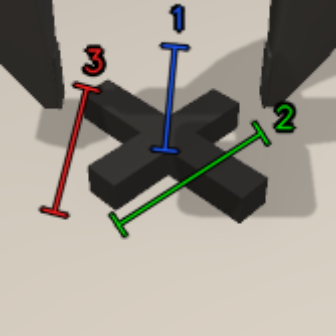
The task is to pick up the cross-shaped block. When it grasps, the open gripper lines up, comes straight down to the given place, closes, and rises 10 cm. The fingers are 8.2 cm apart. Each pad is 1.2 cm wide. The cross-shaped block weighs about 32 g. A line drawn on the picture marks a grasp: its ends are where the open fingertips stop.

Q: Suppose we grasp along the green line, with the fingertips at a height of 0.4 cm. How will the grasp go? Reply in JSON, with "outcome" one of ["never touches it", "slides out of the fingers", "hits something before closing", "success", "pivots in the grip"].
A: {"outcome": "success"}
